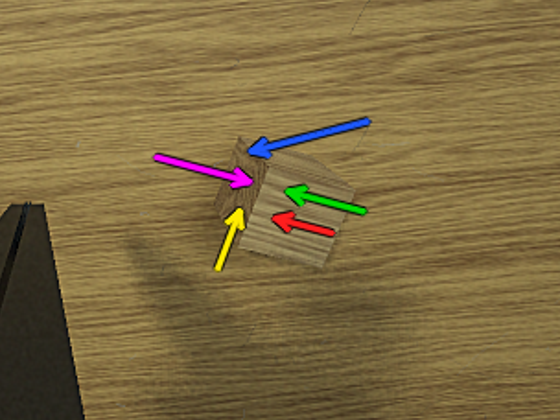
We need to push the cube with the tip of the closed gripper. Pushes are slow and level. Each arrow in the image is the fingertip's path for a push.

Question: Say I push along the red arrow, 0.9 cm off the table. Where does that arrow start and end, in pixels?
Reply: From (331, 233) to (275, 218)

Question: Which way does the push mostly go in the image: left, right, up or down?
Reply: left

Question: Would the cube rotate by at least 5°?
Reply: Yes.
